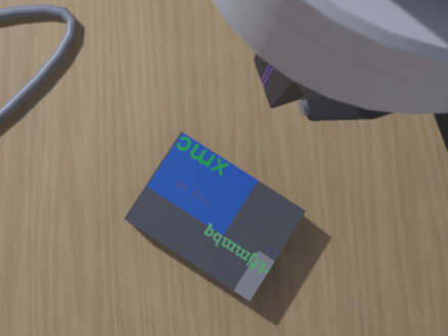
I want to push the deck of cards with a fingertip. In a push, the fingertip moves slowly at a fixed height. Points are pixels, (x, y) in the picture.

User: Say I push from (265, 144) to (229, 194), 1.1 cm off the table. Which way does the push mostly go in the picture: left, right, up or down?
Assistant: down

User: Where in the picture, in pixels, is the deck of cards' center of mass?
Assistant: (214, 215)

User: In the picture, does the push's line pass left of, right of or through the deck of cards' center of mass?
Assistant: Through it

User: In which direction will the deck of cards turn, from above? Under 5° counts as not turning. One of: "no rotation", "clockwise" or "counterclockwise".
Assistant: no rotation
